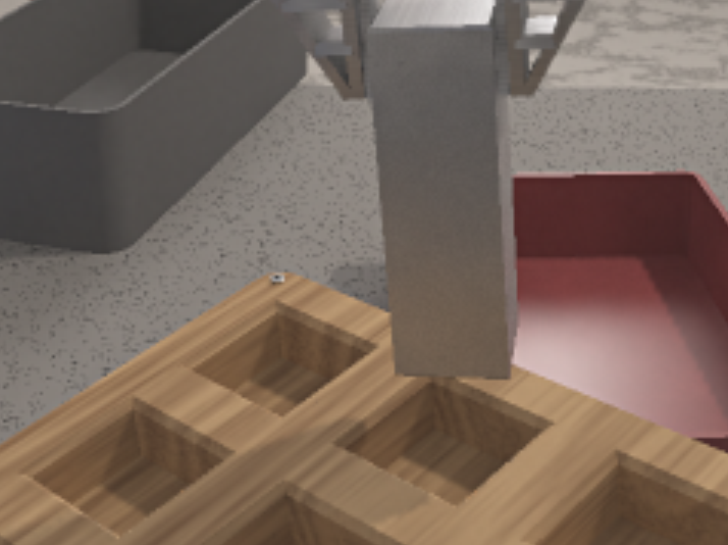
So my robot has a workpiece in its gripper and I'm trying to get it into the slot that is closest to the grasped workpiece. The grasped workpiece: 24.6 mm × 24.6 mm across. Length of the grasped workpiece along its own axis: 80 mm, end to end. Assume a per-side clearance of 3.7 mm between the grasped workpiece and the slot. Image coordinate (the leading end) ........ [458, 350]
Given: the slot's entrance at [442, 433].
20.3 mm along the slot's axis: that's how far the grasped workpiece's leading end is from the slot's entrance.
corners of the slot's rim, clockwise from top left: [343, 442], [430, 374], [542, 423], [456, 499]
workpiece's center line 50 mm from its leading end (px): [444, 143]
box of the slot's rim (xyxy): [343, 374, 542, 499]
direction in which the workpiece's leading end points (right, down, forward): [0.12, 0.93, 0.36]
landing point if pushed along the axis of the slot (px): [462, 423]
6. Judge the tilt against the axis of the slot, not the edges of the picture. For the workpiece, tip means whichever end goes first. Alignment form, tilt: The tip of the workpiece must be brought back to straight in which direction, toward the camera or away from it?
The tip must be brought back 5° away from the camera.
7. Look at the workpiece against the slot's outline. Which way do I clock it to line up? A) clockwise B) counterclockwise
A
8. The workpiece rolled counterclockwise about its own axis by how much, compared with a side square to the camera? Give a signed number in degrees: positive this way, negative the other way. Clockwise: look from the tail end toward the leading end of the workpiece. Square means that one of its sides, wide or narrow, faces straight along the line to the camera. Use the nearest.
-8
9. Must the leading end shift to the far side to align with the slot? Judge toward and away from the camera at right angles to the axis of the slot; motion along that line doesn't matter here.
no
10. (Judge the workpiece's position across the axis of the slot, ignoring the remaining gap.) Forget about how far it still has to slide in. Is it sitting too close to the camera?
No
